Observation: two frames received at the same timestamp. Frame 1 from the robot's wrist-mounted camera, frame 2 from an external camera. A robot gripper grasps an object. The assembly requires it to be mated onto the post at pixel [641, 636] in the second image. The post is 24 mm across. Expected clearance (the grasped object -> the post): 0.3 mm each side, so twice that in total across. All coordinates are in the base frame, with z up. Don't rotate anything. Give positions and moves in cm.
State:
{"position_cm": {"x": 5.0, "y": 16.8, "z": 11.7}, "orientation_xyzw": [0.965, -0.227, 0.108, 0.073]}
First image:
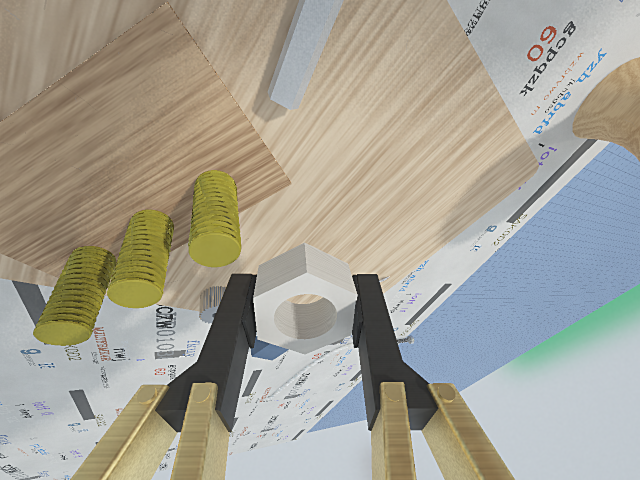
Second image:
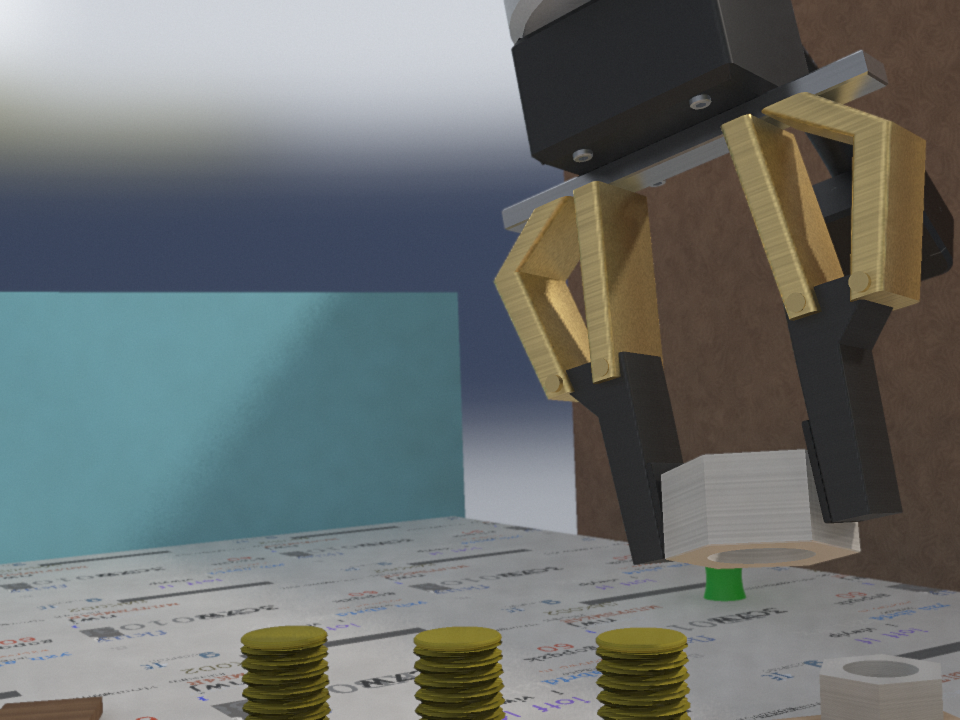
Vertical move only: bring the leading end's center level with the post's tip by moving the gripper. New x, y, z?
{"x": 5.0, "y": 16.8, "z": 9.4}
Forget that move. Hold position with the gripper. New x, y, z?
{"x": 5.0, "y": 16.8, "z": 11.7}
